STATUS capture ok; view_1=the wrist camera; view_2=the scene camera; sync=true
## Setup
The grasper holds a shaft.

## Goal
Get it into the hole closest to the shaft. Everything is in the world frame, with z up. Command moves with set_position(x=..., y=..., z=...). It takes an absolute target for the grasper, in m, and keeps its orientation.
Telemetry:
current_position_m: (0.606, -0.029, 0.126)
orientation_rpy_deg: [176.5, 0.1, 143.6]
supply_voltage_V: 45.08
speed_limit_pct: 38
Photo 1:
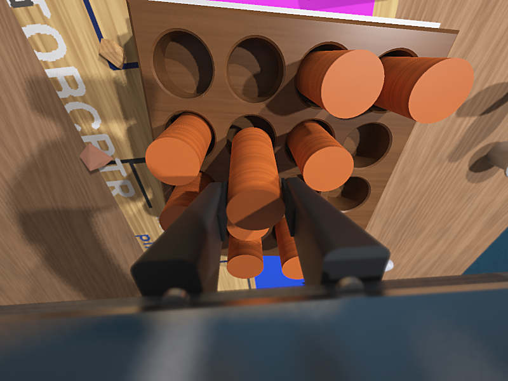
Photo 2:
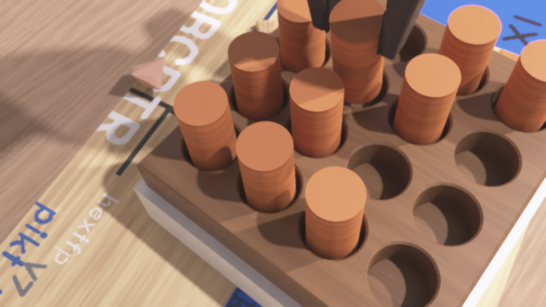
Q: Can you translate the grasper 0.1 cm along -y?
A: set_position(x=0.606, y=-0.030, z=0.126)

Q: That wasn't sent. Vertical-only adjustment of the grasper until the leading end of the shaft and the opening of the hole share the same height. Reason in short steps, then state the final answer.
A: Now at (0.606, -0.029, 0.126)
Move by (0.000, 0.000, -0.003)
x: 0.606 + 0.000 = 0.606
y: -0.029 + 0.000 = -0.029
z: 0.126 - 0.003 = 0.123
So: set_position(x=0.606, y=-0.029, z=0.123)
